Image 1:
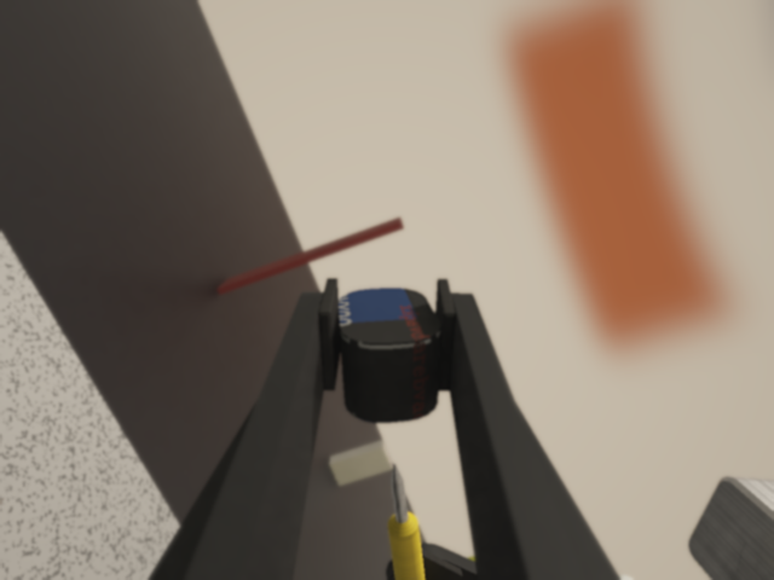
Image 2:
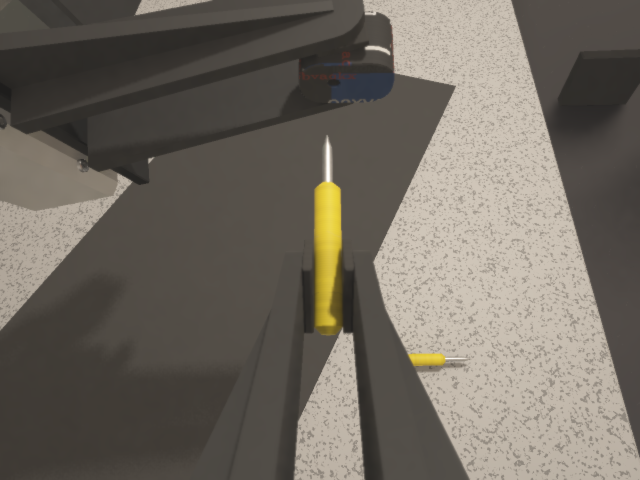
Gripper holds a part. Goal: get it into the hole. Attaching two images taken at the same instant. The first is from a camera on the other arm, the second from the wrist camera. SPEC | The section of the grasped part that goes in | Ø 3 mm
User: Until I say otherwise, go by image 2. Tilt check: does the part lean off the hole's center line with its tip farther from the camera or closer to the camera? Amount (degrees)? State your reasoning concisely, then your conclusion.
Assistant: If it were straight, the part would be seen about 63° from end-on
It's seen about 57° from end-on
Its back end leans 63 - 57 = 6° closer to the camera, so its tip points farther from the camera
Answer: 6° farther

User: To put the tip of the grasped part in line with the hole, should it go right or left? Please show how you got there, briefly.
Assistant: Tip at (327, 135), hole at (333, 83)
Gap along the axis ≈ 16.7 mm
Pushed straight in, it lands at (326, 84)
Its miss has a component of 7.0 px left
Scale that way ≈ 3.35 px/mm
Offset = 7.0 / 3.35 = 2.1 mm
Answer: Right
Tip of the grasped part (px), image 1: (394, 464)
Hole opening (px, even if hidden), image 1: (394, 393)
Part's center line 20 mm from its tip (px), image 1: (403, 532)
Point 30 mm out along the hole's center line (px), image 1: (394, 504)
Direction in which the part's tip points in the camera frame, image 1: [-0.11, -0.93, -0.36]
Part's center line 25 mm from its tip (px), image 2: (327, 215)
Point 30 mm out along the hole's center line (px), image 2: (334, 178)
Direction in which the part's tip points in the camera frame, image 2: [0.00, -0.95, 0.32]
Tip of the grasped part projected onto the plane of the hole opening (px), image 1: (394, 399)

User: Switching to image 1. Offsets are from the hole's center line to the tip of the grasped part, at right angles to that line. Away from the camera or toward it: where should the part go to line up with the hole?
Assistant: Away from it
